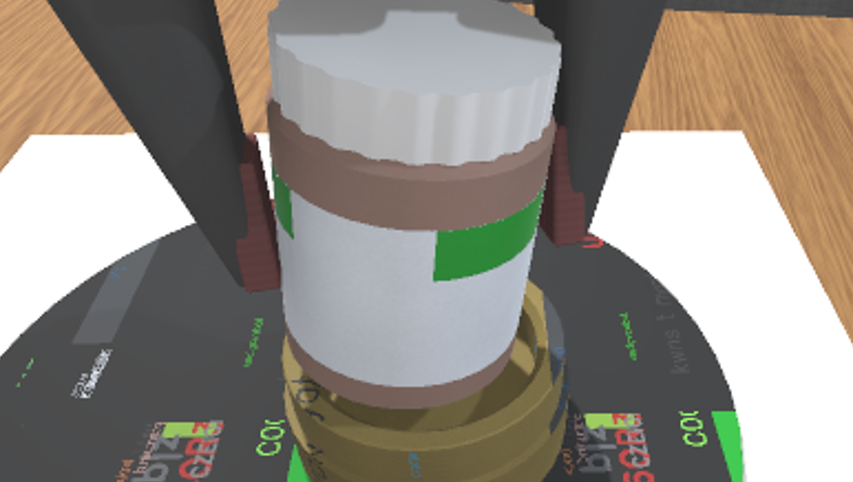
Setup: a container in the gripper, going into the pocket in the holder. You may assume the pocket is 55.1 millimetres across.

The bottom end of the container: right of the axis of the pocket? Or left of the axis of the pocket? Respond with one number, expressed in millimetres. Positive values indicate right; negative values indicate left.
-5.2

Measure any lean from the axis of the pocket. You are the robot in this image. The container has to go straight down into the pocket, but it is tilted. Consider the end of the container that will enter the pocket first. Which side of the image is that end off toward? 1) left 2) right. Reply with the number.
1

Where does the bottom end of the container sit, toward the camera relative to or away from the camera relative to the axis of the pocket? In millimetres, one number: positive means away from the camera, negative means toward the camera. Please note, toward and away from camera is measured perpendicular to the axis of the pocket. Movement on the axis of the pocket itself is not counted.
-0.6
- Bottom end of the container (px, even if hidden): (403, 331)
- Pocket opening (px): (425, 337)
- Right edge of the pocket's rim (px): (535, 326)
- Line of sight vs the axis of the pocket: 46 deg
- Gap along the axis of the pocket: 3.2 mm
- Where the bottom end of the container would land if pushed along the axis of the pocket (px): (404, 340)
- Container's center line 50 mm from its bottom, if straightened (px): (381, 144)
